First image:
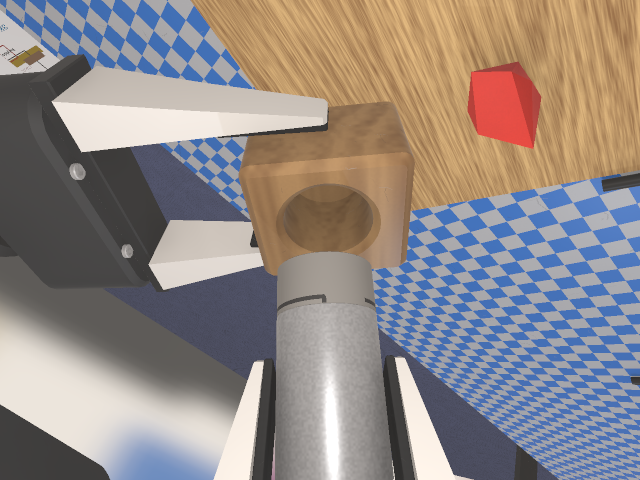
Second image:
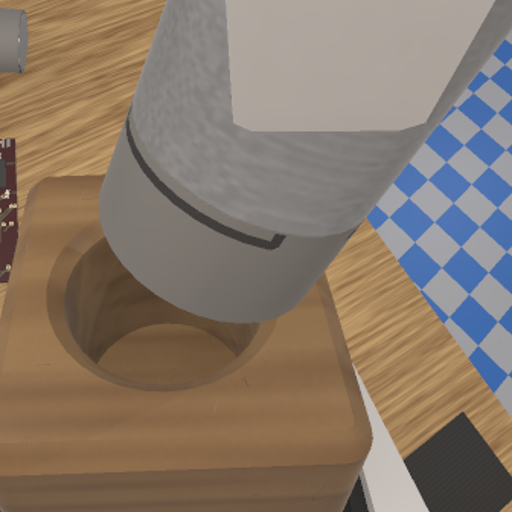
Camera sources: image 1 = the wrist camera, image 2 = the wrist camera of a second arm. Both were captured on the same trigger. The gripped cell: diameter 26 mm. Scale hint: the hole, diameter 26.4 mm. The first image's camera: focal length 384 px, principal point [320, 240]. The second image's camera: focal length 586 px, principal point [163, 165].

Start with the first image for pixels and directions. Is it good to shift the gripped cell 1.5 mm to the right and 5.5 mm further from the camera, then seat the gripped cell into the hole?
No. That move goes the wrong way. Tilt the gripped cell's tail end 20 deg nearer to the camera, pivoting on its tip. Move the gripped cell 1.5 mm to the right and 5.5 mm nearer to the camera. Then guide it straight in.
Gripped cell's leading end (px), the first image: [324, 270]
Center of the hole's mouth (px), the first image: [328, 226]
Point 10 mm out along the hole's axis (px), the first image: [329, 251]
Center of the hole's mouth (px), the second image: [163, 281]
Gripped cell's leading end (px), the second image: [208, 226]
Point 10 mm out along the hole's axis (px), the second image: [161, 228]
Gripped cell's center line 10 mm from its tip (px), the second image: [242, 162]
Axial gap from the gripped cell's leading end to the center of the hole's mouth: 12.0 mm
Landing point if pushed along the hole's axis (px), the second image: [205, 291]
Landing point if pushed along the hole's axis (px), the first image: [323, 240]
